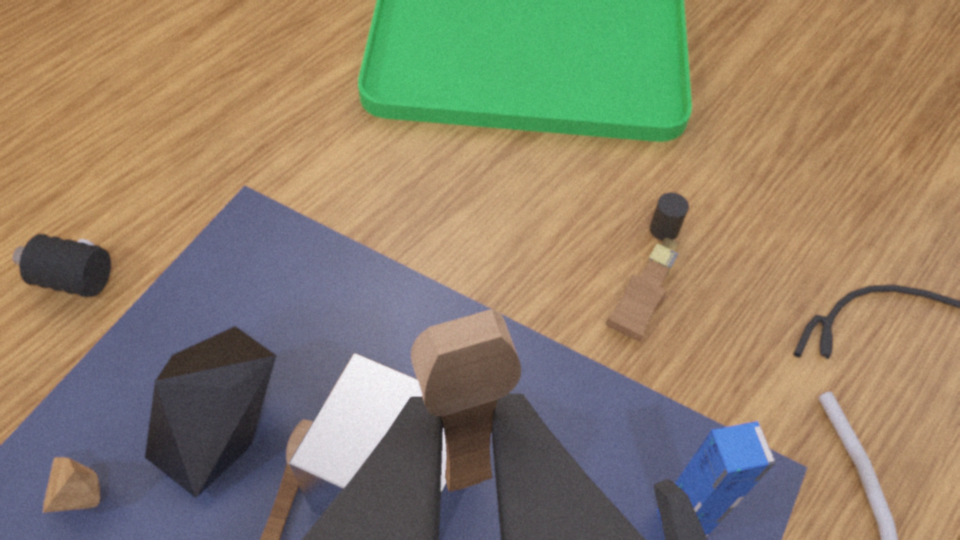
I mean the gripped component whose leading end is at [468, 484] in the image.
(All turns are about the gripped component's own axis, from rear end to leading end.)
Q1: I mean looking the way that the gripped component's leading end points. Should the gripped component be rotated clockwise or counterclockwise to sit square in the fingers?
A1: Clockwise
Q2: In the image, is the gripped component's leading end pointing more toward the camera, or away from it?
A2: Away
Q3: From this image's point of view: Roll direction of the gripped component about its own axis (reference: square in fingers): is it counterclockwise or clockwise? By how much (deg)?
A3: 16° counterclockwise
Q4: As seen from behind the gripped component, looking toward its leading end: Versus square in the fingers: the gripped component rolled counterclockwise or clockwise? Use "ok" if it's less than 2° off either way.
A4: Counterclockwise
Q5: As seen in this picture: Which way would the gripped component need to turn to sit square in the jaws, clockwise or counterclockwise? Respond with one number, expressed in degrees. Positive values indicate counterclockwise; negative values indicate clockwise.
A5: -16
